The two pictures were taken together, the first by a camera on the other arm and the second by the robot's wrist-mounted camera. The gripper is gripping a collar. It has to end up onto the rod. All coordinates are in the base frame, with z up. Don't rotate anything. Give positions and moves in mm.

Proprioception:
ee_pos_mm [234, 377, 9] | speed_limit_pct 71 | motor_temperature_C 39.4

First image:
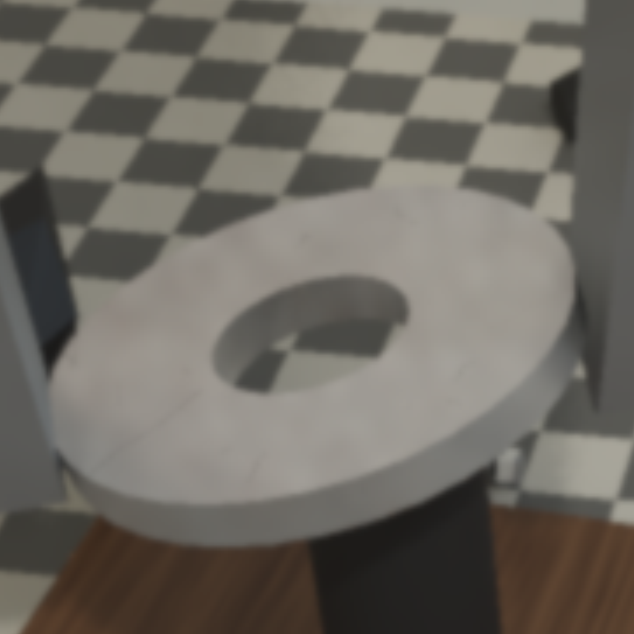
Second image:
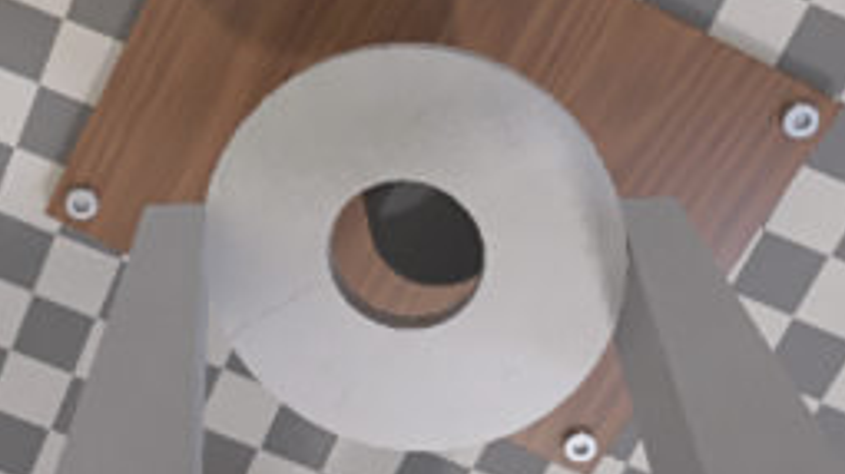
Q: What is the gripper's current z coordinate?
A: 9
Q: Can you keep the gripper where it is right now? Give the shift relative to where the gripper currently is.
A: [0, 0, 0]
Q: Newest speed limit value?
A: 71%
